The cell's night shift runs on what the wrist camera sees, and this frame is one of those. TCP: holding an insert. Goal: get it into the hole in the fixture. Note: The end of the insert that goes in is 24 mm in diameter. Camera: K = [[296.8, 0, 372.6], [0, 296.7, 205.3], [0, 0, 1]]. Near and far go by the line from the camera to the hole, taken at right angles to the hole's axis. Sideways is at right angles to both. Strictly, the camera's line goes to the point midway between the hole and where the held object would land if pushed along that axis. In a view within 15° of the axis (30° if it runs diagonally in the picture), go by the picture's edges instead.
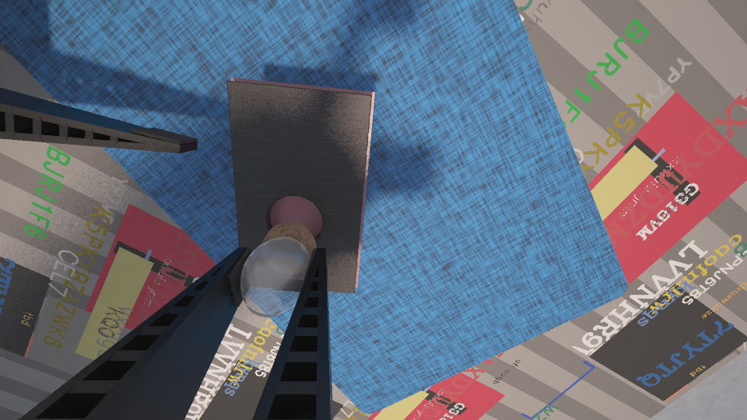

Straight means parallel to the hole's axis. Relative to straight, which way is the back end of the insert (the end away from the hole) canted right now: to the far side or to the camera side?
Far side
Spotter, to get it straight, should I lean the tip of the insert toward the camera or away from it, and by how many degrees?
Away from the camera, 5°
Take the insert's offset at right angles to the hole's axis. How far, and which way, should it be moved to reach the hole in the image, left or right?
3.2 mm left
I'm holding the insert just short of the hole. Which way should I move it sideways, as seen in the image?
Left.
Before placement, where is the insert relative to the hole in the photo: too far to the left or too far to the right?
It's too far to the right.
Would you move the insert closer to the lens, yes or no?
Yes
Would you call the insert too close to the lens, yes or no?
No
